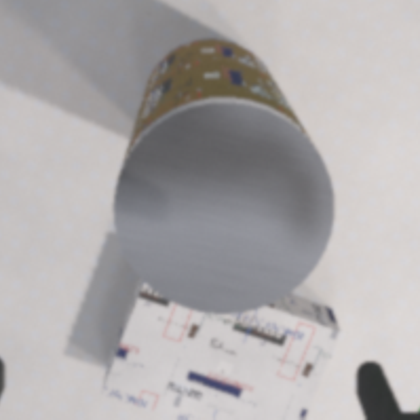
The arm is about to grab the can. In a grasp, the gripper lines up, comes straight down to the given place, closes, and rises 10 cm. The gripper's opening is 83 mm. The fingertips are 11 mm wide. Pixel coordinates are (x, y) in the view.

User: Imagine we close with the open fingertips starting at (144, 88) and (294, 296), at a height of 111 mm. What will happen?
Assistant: It's held firmly, and lifts cleanly.
